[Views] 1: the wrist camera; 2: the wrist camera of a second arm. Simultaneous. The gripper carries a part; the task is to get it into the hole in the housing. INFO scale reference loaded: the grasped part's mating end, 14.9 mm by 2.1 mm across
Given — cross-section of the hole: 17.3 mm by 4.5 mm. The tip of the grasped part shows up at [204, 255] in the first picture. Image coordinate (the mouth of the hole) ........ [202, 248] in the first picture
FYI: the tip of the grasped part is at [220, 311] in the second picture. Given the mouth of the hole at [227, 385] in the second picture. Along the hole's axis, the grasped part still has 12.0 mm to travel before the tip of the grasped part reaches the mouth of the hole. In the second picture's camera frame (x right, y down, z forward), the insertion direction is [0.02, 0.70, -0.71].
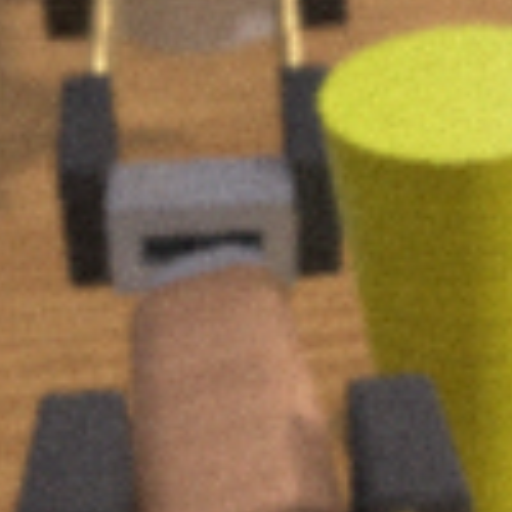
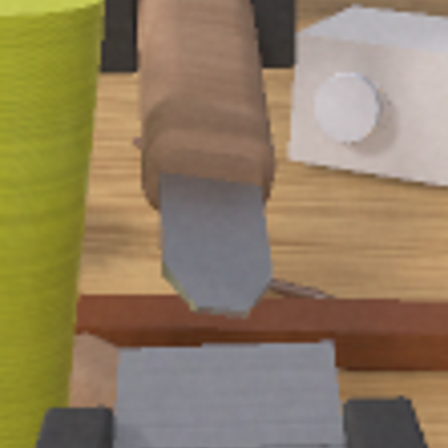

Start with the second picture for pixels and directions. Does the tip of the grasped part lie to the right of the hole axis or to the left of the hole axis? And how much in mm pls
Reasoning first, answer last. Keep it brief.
Leading end at [220, 311], hole at [227, 385]
Gap along the axis ≈ 12.0 mm
Pushed straight in, it lands at [222, 369]
Its miss has a component of 4.1 px left
Scale that way ≈ 8.02 px/mm
Offset = 4.1 / 8.02 = 0.5 mm
Answer: 0.5 mm left

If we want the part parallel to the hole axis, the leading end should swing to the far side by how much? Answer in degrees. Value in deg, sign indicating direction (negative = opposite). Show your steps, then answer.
Leading end at [220, 311]
50 mm back along its center line: [203, 115]
If it were straight, that would be at [215, 119]
The difference has a component of 4.6 px to the near side
At about 5.87 px/mm, that's 4.6 / 5.87 = 0.8 mm
Its tail end leans asin(0.8 / 50) = 1° that way, so its leading end points to the far side
Answer: -1

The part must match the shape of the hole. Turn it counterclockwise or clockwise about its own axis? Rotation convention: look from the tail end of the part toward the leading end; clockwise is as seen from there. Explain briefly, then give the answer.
Across its leading end, its midline runs from [195, 308] to [246, 314]
Matched to the hole, that would run from [194, 313] to [247, 310]
So it's rolled about 13° counterclockwise
Answer: clockwise

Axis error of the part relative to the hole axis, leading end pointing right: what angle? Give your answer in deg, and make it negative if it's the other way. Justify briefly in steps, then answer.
Leading end at [220, 311]
50 mm back along its center line: [203, 115]
If it were straight, that would be at [215, 119]
The difference has a component of 11.8 px left
At about 6.45 px/mm, that's 11.8 / 6.45 = 1.8 mm
Its tail end leans asin(1.8 / 50) = 2° that way, so its leading end points right
Answer: 2

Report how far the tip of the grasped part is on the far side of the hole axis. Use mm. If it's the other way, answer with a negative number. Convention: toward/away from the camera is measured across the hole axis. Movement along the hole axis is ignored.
-2.6

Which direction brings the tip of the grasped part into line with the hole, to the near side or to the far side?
far side
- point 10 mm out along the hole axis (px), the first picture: [202, 269]
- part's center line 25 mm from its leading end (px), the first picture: [212, 312]
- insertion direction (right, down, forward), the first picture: [-0.05, -0.43, 0.90]
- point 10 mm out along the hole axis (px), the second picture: [225, 336]
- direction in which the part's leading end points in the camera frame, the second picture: [0.06, 0.71, -0.70]
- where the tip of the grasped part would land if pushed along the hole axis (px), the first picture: [204, 230]
